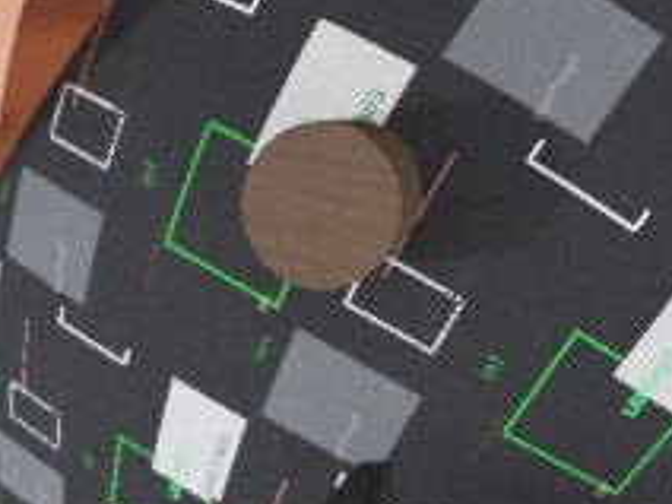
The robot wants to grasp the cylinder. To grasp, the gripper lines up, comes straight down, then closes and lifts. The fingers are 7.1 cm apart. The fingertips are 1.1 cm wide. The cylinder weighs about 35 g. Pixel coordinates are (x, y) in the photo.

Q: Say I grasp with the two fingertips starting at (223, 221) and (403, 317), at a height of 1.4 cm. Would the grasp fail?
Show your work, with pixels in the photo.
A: Way in: clear.
The fingers overlap it by 1.5 cm from their tips.
They meet a corner or a slope.
That's too steep for friction to hold.
Answer: Yes
